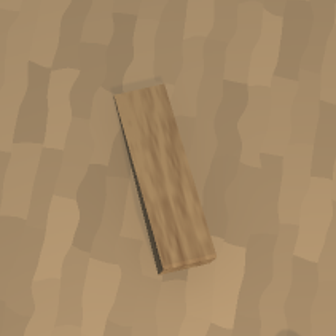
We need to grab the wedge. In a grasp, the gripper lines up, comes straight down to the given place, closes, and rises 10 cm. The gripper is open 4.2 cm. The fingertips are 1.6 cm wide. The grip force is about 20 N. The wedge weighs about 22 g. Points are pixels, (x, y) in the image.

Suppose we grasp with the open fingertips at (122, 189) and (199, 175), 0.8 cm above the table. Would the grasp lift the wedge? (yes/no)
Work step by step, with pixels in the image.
Way in: clear.
The fingers overlap it by 0.7 cm from their tips.
Width at the pads: 2.8 cm
Once gripped, the pads press on it head-on.
Weight: about 22 g
Center of mass: (168, 198), 0.9 cm horizontally from the middle of where it's gripped
The pads can hold that.
Answer: yes
